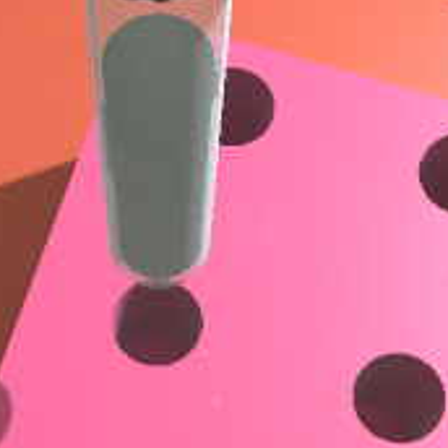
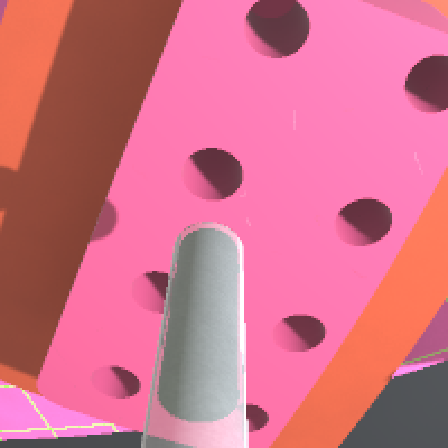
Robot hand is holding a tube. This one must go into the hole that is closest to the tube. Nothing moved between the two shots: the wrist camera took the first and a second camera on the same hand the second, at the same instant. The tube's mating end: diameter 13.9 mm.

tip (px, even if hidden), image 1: (159, 245)
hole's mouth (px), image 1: (157, 322)
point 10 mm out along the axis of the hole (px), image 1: (156, 303)
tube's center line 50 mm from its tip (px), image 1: (158, 30)
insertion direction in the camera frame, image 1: [0.02, 0.25, 0.97]
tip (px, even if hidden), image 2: (208, 248)
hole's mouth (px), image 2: (212, 174)
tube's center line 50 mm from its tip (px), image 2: (196, 421)
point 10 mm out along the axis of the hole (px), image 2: (210, 194)
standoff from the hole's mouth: 33.6 mm
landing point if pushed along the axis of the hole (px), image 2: (214, 172)
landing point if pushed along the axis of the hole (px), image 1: (160, 318)
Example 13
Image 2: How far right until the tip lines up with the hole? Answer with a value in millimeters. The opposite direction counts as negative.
-0.6
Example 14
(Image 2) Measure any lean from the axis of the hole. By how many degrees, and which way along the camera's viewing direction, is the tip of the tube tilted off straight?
4° away from the camera
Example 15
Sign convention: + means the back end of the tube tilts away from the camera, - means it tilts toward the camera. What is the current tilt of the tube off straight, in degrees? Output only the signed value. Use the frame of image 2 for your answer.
-4
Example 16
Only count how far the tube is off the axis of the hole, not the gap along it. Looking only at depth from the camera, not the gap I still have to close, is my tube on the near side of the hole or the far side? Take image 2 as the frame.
It's on the near side.
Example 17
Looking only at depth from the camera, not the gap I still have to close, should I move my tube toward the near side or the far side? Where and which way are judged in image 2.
Toward the far side.
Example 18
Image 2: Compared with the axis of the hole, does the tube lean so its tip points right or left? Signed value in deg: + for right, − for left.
0
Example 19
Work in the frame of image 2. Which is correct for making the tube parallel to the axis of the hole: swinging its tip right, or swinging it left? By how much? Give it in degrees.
0 deg
